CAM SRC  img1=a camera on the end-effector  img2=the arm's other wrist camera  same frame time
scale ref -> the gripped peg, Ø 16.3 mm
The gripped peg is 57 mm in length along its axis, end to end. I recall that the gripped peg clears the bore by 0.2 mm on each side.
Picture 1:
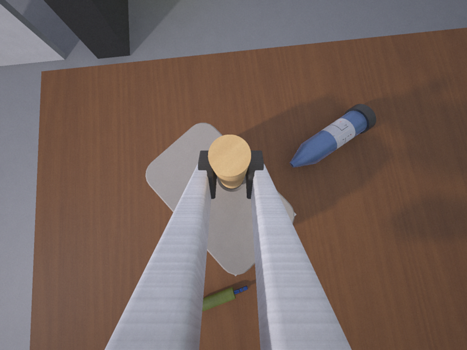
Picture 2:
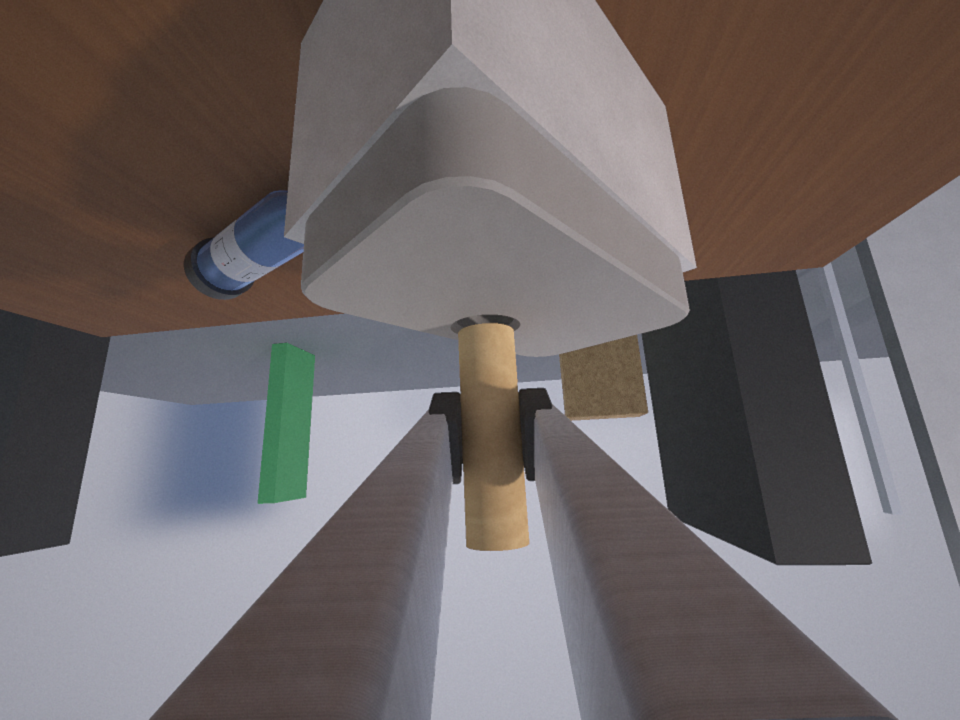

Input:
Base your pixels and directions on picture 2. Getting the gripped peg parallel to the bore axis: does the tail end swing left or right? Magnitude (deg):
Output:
0°
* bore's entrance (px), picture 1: (232, 176)
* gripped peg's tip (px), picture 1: (231, 176)
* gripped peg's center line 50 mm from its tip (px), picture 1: (230, 159)
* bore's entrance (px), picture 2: (485, 326)
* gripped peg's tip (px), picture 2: (485, 332)
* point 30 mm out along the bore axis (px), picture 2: (490, 429)
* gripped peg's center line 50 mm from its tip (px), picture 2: (496, 514)
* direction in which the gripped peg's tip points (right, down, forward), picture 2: [-0.05, -0.97, 0.25]
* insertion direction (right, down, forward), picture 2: [-0.04, -0.97, 0.25]
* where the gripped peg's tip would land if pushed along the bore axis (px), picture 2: (485, 327)
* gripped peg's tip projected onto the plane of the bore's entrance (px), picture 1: (231, 176)
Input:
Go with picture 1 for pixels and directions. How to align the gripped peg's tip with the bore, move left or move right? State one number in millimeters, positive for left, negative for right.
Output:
0.0
